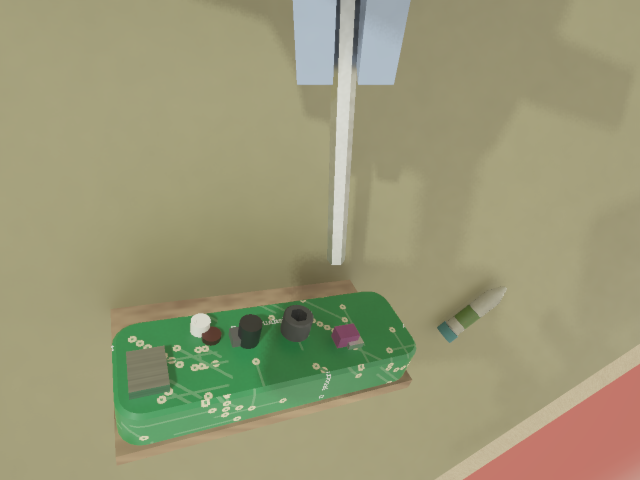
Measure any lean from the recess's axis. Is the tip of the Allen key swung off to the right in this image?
Yes.

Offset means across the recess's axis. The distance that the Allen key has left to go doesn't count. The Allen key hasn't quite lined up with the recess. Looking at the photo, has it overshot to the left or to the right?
It has overshot to the right.

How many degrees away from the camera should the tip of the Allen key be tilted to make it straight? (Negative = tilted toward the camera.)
-7°

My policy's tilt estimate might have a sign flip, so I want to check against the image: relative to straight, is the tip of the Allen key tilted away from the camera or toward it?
The tip is tilted away from the camera.

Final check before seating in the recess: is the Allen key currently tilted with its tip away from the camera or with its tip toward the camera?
It is tilted with its tip 7° away from the camera.

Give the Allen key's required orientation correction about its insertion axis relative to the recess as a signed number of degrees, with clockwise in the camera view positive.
-22°

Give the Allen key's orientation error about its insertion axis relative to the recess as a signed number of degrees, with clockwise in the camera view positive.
22°

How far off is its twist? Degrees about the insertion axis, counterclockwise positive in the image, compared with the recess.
-22

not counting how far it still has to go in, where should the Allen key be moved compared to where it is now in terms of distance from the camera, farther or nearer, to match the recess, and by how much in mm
nearer, 1.9 mm

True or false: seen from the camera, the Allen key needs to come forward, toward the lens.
True
